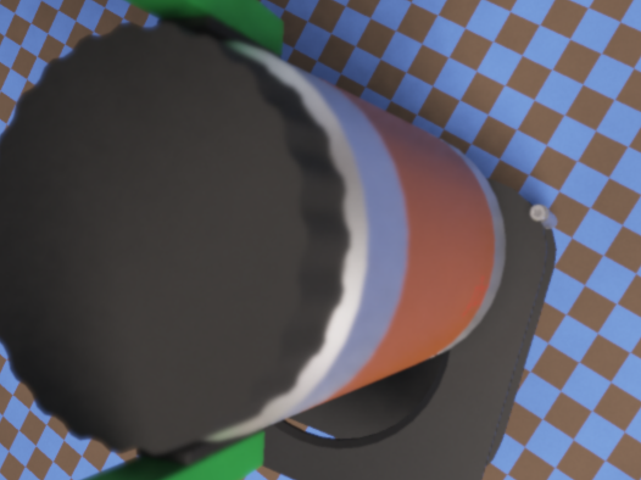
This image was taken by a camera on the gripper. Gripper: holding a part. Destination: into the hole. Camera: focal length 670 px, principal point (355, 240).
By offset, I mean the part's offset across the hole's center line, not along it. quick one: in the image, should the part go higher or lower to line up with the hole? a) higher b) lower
b

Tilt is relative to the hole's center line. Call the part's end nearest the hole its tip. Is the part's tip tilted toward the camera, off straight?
Yes.

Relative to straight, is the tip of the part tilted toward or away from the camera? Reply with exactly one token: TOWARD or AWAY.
TOWARD

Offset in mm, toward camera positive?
22 mm

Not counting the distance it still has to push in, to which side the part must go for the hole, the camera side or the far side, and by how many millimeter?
To the far side, 22 mm.

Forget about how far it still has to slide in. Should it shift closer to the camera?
No
